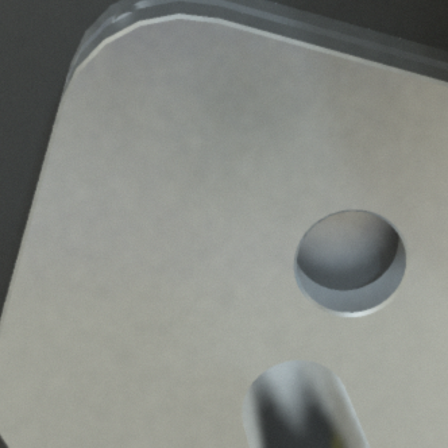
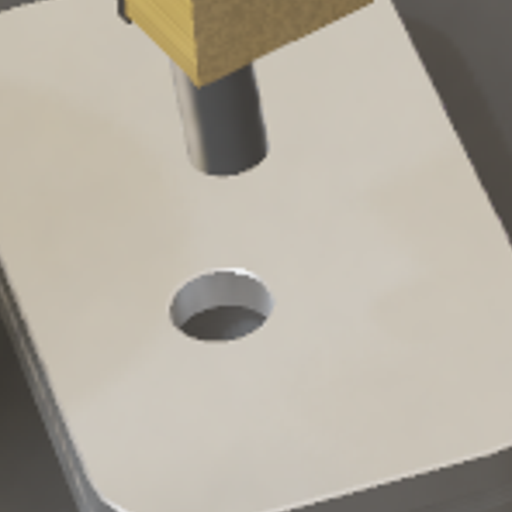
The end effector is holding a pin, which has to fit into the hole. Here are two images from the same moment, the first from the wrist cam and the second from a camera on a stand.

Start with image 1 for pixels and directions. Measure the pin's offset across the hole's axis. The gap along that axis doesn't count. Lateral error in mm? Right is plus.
-8.1 mm

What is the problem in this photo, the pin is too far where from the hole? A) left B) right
A

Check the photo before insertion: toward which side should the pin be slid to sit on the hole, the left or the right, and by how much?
The right, 8.1 mm

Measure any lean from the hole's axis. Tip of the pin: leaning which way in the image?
Left

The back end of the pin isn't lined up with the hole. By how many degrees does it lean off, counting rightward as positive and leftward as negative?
+5°

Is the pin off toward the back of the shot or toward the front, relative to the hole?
Toward the front

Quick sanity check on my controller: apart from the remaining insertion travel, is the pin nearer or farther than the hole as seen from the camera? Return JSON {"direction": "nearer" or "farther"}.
{"direction": "nearer"}

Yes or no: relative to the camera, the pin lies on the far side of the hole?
No
